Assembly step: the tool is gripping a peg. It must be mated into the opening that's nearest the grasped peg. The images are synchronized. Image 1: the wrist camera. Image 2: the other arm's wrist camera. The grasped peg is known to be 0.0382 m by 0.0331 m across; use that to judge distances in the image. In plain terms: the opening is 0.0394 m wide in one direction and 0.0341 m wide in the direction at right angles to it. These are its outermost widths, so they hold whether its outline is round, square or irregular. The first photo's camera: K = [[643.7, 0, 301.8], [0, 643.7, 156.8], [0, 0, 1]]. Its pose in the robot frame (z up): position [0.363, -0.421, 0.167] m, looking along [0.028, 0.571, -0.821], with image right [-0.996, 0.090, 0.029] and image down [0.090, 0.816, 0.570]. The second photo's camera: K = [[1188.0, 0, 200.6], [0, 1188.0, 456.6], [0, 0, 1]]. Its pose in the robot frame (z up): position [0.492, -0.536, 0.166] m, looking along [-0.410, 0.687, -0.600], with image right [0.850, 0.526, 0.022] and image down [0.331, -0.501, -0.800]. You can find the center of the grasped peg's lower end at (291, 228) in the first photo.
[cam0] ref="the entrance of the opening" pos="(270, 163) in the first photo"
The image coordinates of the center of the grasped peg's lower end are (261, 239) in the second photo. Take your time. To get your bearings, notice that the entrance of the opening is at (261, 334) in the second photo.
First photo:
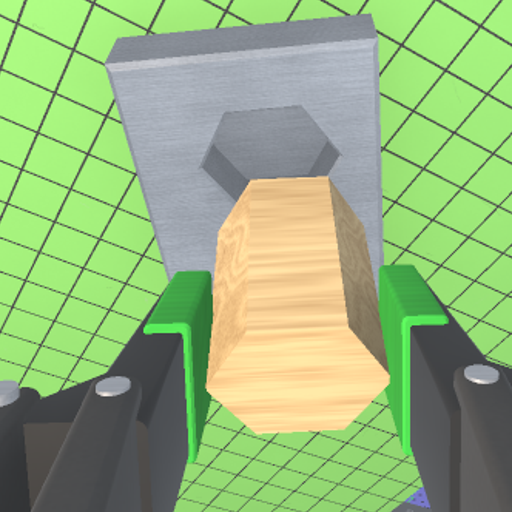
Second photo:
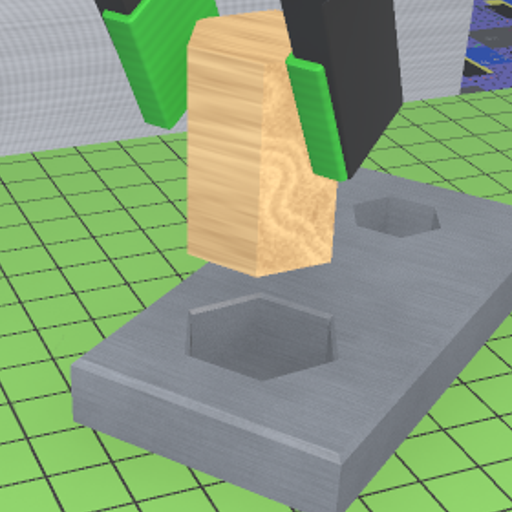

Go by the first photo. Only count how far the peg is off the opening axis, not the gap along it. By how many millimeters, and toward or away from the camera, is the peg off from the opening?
6.1 mm away from the camera.
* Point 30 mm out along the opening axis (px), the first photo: (269, 234)
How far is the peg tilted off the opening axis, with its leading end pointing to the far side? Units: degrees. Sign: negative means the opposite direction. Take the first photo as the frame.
0.1
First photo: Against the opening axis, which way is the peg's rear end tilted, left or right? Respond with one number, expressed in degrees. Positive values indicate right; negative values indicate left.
1.0
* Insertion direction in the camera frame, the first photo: [-0.03, -0.57, 0.82]
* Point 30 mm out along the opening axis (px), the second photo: (268, 220)
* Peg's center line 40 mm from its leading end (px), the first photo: (297, 353)
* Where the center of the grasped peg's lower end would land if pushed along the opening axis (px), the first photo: (290, 180)
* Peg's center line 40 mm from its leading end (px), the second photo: (268, 70)
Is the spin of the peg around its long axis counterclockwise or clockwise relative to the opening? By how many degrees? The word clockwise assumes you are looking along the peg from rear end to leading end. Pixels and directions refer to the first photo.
Clockwise, 4.4°
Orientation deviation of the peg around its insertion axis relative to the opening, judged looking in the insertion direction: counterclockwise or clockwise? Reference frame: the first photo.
clockwise
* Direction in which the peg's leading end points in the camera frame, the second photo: [-0.01, 0.81, 0.59]
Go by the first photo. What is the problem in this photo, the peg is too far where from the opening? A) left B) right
B
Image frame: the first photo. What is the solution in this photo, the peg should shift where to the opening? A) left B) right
A
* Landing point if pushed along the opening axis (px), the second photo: (257, 316)
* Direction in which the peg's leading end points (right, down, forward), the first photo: [-0.05, -0.57, 0.82]
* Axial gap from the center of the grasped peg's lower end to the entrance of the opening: 21.0 mm
